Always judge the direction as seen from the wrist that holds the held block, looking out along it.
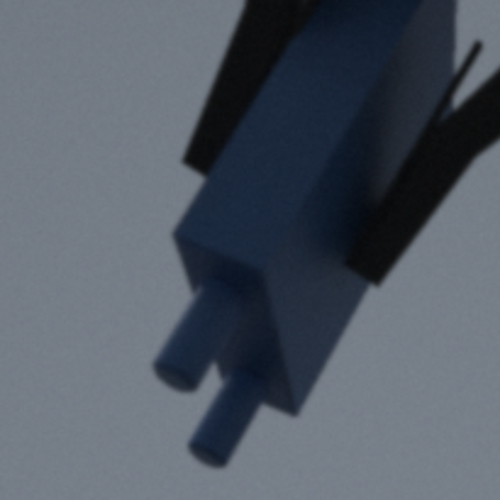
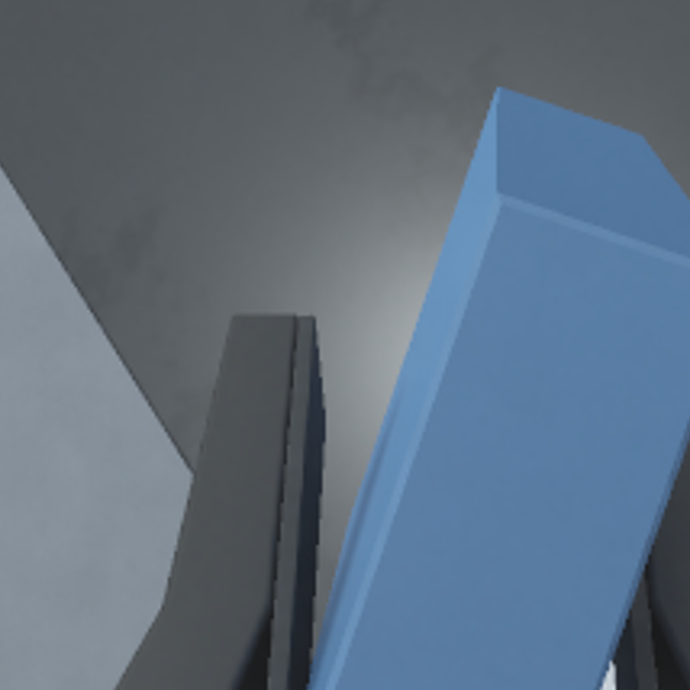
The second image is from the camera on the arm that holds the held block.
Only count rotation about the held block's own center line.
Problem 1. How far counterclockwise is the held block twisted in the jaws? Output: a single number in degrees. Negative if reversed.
-19
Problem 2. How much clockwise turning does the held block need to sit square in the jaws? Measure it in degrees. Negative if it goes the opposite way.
-19
